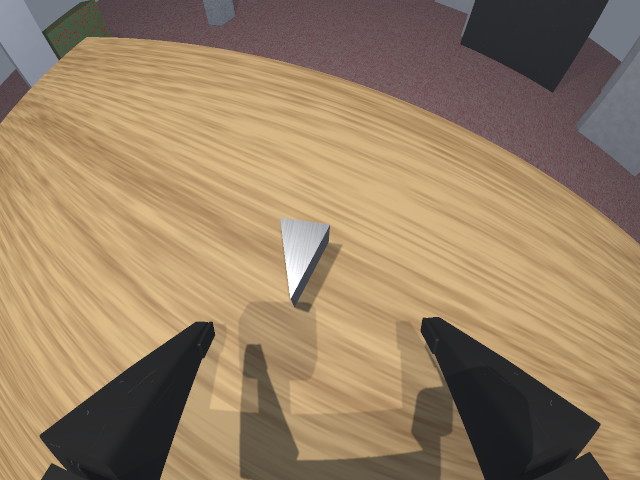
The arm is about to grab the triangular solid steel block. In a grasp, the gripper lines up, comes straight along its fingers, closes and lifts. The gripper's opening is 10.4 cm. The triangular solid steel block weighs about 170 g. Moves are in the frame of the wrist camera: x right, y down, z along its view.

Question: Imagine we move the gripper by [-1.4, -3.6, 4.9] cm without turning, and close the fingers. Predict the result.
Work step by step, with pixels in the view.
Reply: Open fingertips: [217, 253] and [377, 250]
Their height above the table: 1.7 cm
Way in: clear.
The fingers overlap it by 1.9 cm from their tips.
Width at the pads: 2.2 cm
Once gripped, the pads press on it about 20° from head-on.
Weight: about 170 g
Center of mass: [301, 253]
The pads can hold that.
Answer: It's held firmly, and lifts cleanly.
